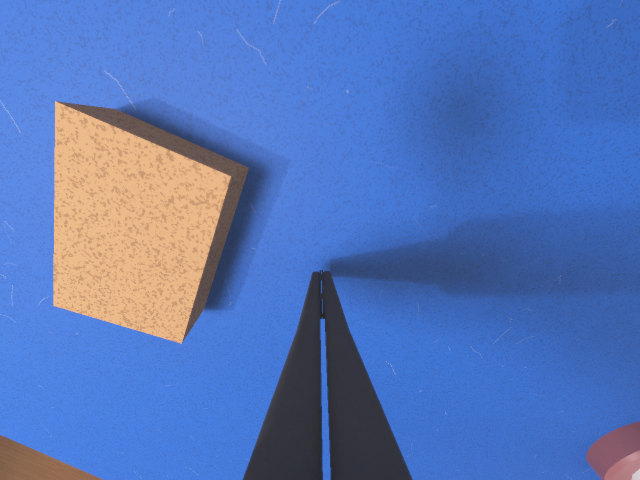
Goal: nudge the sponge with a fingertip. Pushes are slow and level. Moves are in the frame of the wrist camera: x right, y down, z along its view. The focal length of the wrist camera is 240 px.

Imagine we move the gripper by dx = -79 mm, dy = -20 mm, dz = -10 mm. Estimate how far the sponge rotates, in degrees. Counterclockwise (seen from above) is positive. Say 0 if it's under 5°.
0

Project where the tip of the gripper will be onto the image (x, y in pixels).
(178, 245)

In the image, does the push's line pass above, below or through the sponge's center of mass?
Through it
